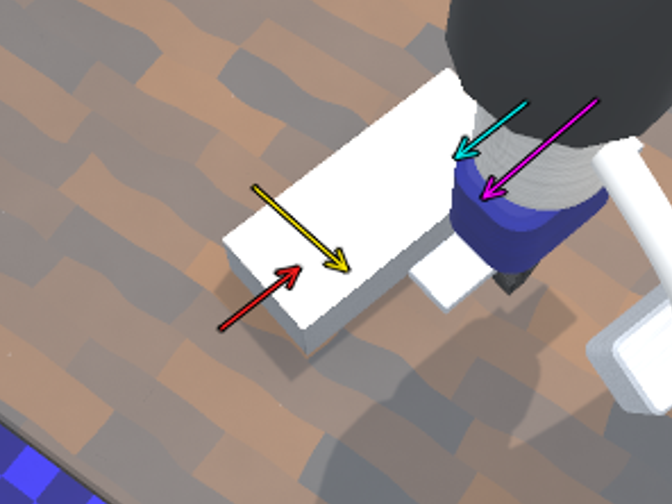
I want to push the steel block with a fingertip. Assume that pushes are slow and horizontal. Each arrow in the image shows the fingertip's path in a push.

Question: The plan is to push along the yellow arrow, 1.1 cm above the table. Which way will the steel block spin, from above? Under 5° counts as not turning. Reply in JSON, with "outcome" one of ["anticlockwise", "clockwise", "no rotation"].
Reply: {"outcome": "anticlockwise"}
